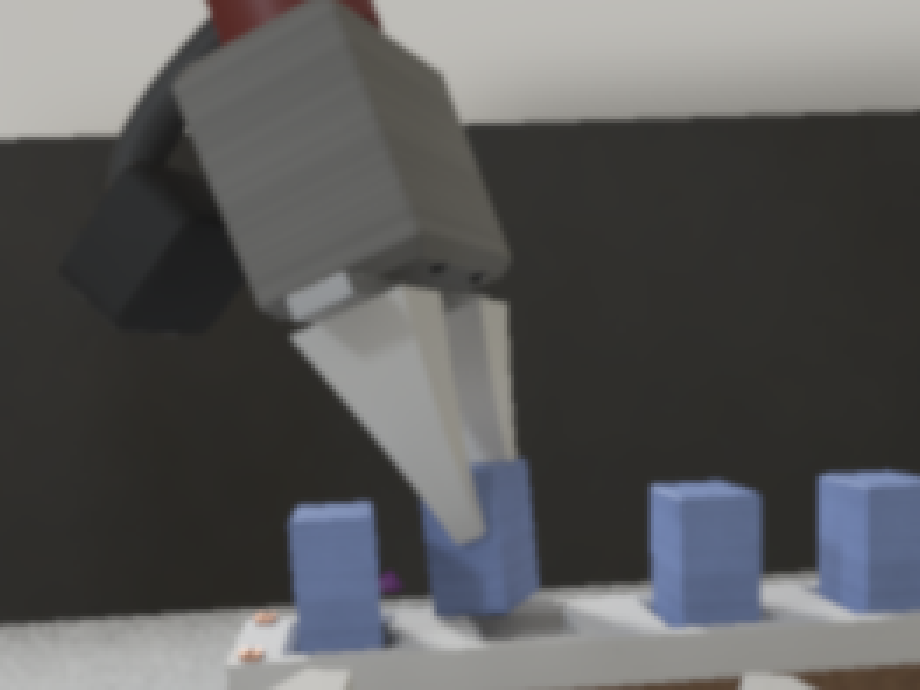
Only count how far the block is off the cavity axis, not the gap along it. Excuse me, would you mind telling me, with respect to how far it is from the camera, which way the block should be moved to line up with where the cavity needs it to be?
Nearer the camera

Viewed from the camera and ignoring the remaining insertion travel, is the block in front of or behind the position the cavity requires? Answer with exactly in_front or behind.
behind

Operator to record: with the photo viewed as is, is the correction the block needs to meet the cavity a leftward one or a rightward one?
Rightward

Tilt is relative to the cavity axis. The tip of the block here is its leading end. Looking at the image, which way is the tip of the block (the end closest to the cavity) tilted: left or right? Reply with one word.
right

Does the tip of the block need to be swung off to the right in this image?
No.
